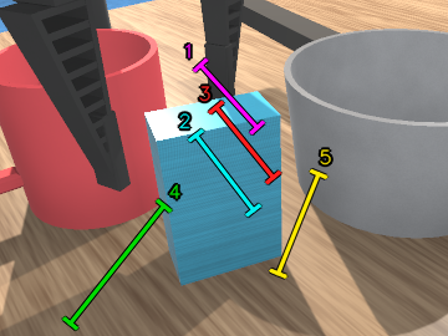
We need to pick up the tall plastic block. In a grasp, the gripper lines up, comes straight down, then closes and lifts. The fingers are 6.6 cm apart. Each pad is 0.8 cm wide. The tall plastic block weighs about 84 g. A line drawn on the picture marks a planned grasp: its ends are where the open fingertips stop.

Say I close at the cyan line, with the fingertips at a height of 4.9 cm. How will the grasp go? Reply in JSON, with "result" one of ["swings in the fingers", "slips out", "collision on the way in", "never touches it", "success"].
{"result": "success"}
